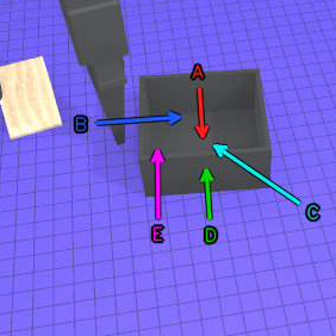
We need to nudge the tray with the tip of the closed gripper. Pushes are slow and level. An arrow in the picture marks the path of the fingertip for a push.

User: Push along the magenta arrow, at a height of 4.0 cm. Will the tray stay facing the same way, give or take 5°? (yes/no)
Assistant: no
